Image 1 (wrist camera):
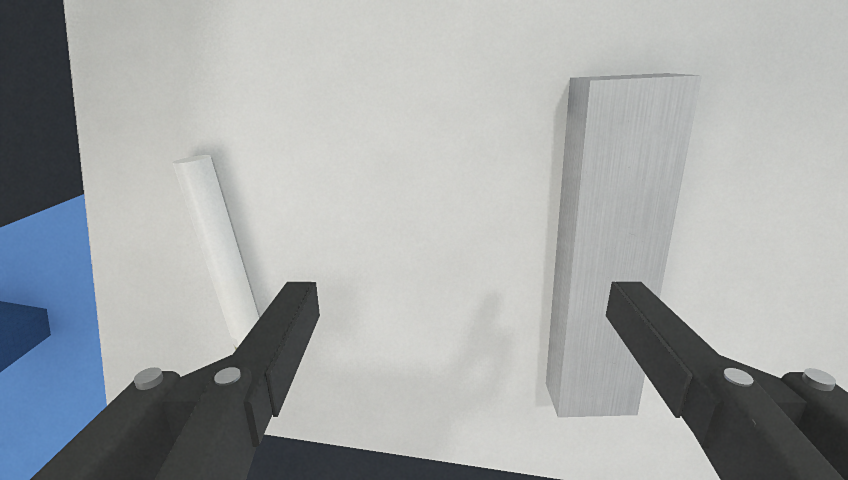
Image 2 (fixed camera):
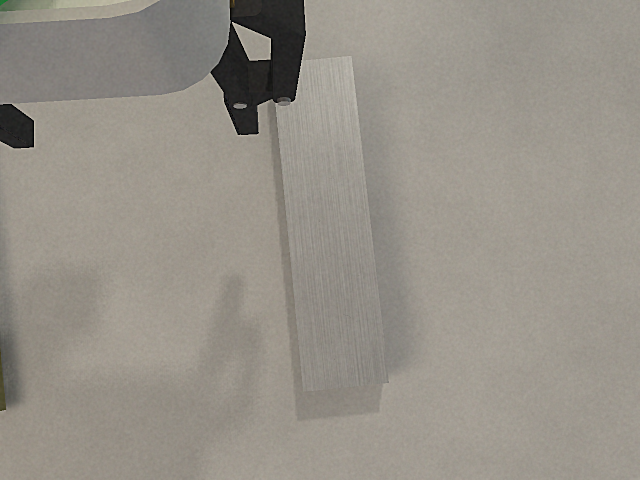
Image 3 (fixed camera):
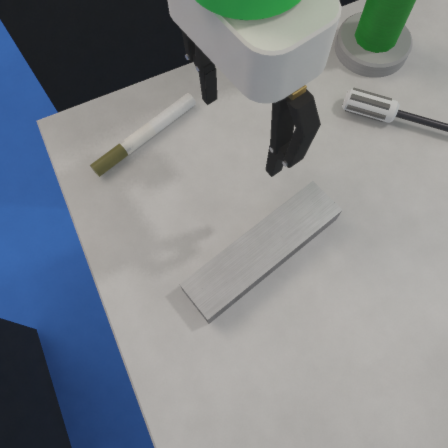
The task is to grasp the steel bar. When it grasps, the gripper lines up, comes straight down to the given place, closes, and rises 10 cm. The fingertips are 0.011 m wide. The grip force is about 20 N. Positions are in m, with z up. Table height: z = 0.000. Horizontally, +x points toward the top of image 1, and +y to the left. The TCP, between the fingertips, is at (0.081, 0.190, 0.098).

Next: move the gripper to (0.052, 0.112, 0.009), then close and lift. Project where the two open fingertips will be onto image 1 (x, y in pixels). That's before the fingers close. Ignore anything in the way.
(520, 258) and (686, 258)

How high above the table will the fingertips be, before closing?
0.009 m

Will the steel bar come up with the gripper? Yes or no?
Yes

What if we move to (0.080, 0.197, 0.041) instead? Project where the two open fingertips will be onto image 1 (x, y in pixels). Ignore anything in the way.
(333, 229) and (536, 228)

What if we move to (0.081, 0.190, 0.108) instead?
(309, 318) and (622, 318)

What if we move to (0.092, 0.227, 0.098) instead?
(180, 262) and (479, 262)

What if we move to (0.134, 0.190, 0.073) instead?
(321, 97) and (604, 96)
